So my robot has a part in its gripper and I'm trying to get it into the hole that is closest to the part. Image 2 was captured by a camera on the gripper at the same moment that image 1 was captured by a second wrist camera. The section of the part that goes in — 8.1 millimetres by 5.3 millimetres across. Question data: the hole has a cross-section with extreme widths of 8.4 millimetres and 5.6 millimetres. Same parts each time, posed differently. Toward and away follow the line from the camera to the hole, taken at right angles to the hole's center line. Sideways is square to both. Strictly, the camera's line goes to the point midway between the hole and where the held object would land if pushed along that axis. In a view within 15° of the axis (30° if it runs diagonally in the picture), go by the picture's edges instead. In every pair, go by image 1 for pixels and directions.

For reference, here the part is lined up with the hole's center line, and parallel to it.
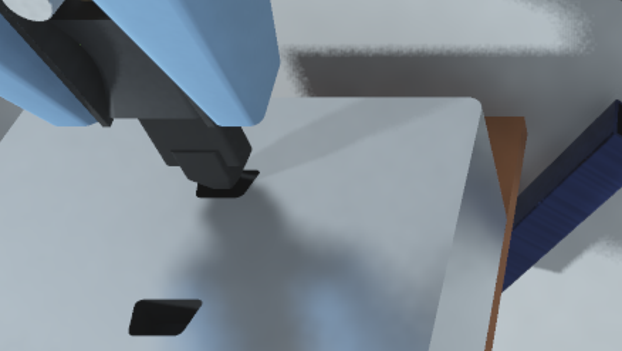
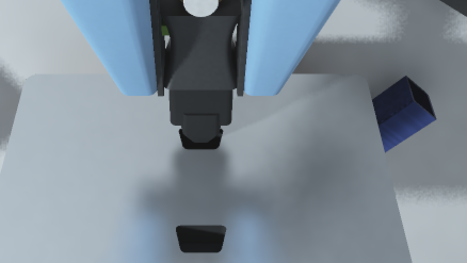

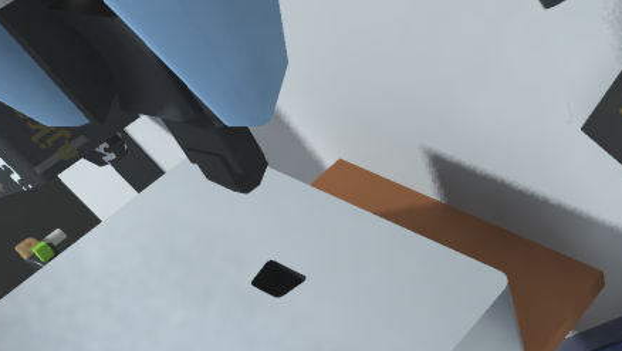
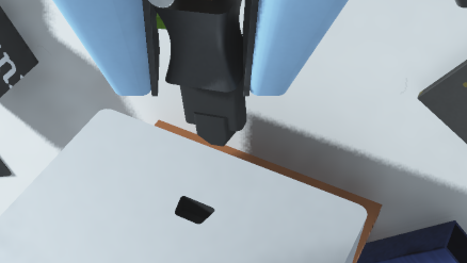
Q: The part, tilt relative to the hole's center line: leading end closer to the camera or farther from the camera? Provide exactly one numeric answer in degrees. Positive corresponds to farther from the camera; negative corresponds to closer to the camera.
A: -7

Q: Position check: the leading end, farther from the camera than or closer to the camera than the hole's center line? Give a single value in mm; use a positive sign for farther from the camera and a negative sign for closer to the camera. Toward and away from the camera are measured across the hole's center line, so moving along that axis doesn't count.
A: -5.2

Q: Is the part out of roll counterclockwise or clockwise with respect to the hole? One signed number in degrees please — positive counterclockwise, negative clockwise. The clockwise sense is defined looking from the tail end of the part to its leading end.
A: 7

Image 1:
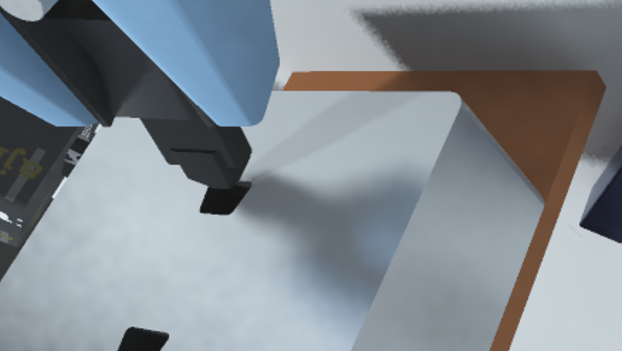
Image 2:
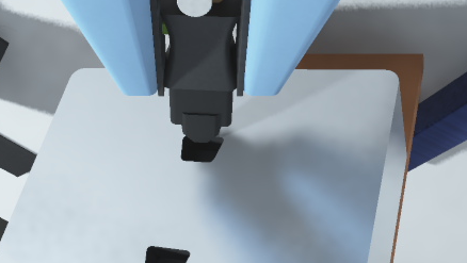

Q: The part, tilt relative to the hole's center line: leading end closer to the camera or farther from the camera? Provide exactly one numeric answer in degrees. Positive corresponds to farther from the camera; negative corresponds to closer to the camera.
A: 9

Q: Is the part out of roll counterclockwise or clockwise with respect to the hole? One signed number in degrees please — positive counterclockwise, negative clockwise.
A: 13

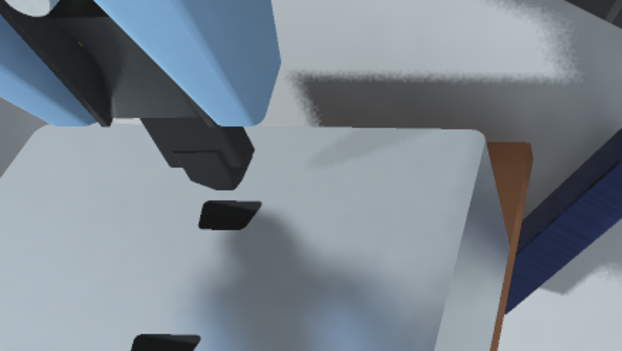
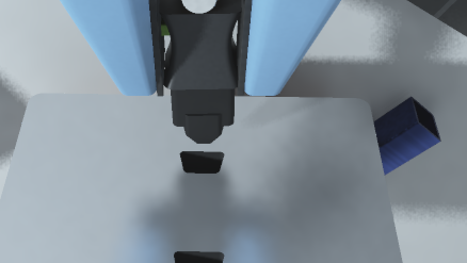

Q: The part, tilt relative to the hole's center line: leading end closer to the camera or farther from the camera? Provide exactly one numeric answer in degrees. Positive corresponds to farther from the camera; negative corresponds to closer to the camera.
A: -2

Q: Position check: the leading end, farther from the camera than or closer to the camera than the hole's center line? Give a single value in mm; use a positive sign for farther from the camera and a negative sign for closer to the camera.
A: 2.0

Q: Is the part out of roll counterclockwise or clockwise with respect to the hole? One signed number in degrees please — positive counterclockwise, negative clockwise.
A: 1

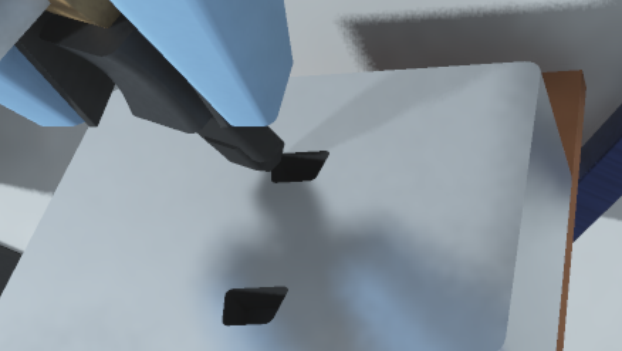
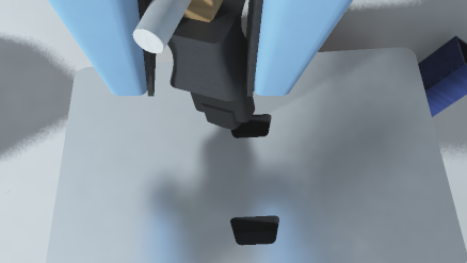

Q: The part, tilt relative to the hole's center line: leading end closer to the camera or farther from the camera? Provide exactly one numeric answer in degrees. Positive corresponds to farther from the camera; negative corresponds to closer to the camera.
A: 1

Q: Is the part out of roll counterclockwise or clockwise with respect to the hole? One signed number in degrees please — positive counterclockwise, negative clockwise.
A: -25

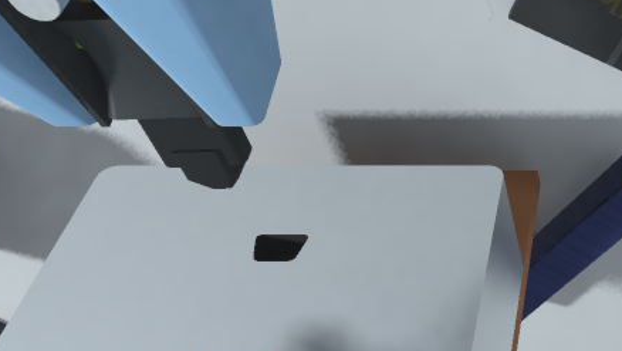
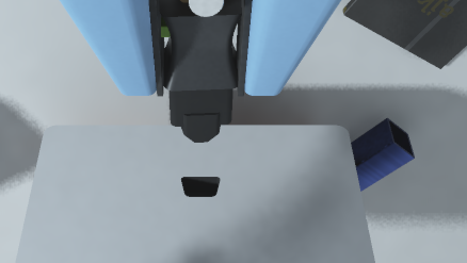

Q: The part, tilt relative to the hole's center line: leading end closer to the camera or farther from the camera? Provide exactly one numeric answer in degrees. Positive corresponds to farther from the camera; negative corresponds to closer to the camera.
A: 0

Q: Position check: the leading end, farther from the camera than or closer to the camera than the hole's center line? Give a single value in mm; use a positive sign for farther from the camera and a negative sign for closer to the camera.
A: -3.1

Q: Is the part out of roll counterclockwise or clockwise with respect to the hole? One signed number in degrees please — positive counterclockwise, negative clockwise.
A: 3
